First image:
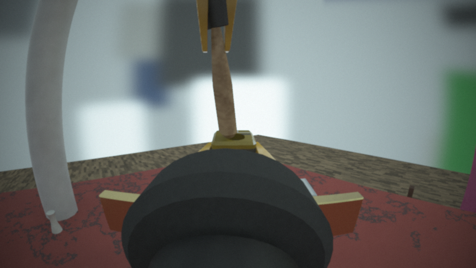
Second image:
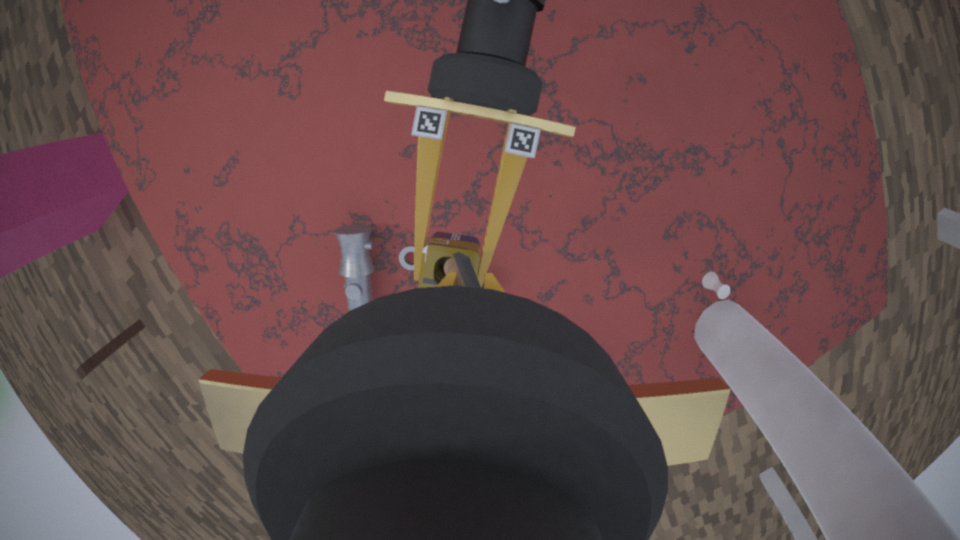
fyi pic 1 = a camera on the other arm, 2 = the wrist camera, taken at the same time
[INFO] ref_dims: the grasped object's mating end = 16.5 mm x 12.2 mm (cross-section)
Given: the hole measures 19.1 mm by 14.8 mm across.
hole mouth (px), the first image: (235, 136)
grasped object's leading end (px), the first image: (228, 135)
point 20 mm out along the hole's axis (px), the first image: (235, 111)
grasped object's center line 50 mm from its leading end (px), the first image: (220, 71)
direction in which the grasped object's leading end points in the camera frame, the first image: [0.09, 0.89, 0.45]
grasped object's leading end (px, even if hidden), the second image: (455, 270)
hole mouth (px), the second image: (446, 272)
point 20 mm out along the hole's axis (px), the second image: (443, 281)
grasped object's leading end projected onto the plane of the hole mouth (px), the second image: (455, 270)
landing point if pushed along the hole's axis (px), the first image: (228, 137)
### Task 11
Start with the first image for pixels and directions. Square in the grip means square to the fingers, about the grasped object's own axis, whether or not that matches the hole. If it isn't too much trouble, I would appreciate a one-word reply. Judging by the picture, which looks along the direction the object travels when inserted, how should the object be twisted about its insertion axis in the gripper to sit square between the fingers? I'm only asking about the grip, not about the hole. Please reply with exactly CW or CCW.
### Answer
CW
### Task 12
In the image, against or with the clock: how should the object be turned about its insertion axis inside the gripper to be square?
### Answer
with the clock
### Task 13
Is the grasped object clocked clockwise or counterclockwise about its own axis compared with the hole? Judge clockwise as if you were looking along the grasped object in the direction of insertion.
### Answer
counterclockwise
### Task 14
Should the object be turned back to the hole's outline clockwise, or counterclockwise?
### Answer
clockwise
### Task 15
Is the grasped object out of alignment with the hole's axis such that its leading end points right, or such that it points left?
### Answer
right
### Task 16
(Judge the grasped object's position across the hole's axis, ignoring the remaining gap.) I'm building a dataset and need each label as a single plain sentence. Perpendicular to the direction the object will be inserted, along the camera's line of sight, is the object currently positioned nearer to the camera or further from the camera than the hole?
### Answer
It is positioned nearer to the camera.
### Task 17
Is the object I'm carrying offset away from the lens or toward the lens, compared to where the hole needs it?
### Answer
It's offset toward the lens.
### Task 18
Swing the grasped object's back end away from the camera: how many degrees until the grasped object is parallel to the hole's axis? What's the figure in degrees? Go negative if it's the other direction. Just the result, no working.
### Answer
11
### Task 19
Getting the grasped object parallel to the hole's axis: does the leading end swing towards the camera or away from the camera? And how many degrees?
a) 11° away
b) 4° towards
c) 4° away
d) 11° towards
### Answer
d
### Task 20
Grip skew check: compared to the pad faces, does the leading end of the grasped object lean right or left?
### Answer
right
